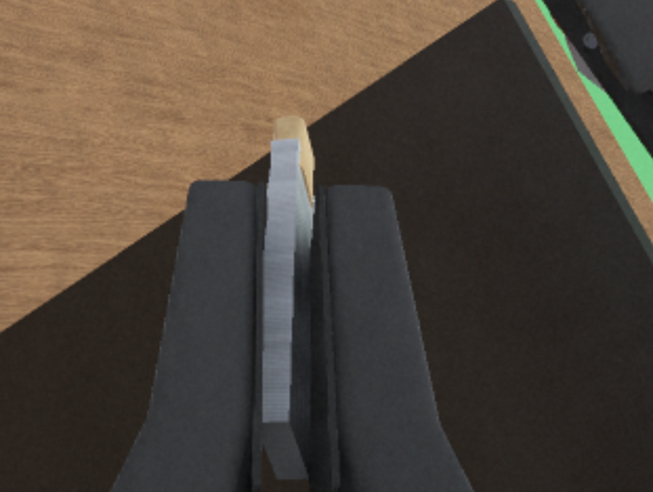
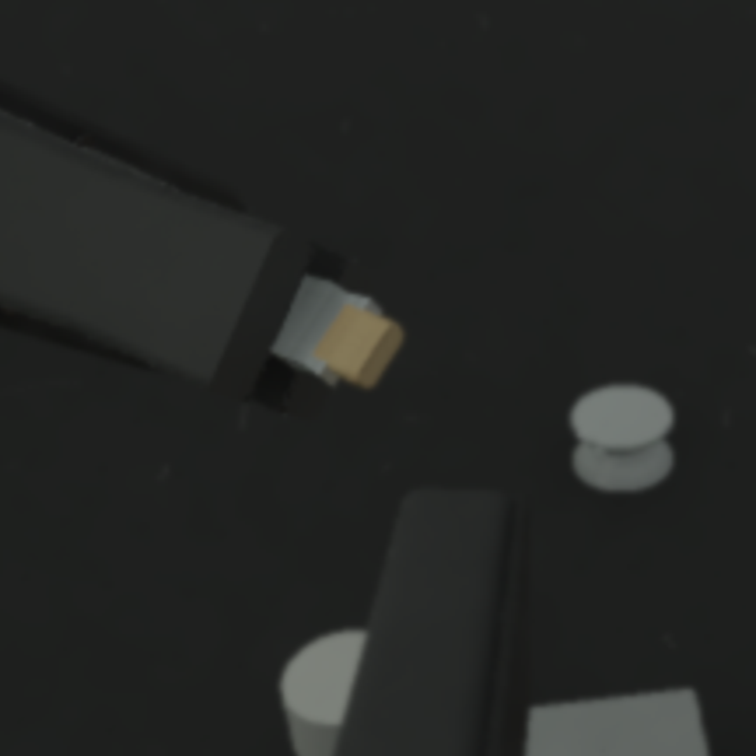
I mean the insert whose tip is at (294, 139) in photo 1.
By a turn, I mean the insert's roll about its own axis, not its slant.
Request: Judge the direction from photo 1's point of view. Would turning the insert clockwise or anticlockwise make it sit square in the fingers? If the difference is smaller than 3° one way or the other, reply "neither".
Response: clockwise
